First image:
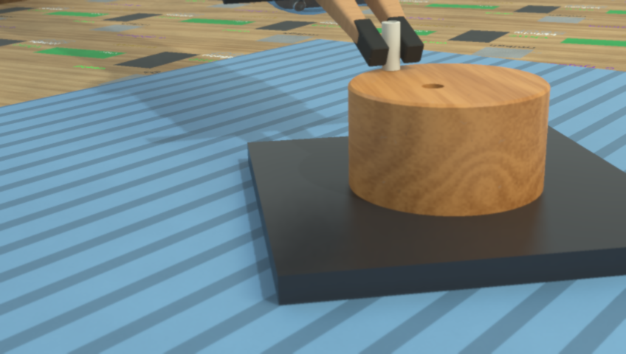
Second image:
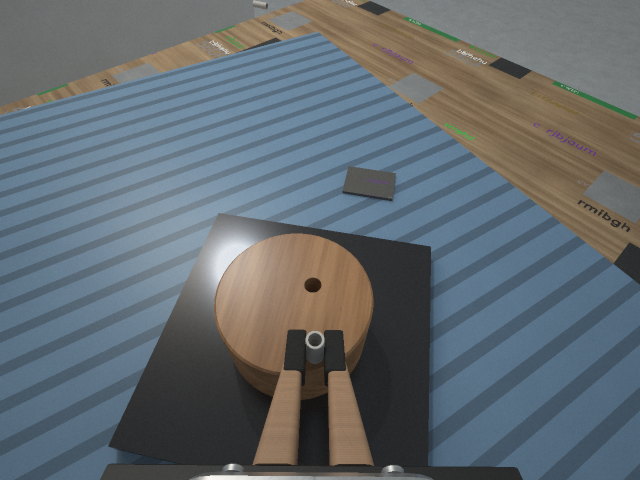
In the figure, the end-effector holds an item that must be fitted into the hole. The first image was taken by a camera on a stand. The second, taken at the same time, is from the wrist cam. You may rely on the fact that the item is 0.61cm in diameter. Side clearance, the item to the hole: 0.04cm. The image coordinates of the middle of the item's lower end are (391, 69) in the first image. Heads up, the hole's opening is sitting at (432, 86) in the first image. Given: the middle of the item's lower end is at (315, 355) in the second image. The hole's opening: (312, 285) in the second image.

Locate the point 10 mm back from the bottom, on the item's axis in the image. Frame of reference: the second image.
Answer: (315, 345)

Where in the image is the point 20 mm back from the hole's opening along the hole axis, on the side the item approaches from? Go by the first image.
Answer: (434, 20)

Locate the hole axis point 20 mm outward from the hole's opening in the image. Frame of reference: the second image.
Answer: (312, 256)

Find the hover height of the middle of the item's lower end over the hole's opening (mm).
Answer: 0

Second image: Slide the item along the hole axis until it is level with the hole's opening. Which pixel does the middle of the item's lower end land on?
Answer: (315, 355)

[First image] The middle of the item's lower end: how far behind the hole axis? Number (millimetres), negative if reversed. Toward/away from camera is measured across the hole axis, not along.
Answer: 25

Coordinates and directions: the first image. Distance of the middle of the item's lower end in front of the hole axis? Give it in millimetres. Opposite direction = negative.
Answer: -25

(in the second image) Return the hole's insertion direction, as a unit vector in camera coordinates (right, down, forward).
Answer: [-0.01, 0.60, 0.80]

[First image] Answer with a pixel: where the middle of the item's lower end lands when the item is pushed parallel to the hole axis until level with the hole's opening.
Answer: (391, 70)

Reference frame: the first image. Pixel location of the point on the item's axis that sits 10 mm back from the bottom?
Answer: (390, 39)

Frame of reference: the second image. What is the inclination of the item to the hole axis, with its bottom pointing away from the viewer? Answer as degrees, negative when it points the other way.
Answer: 2
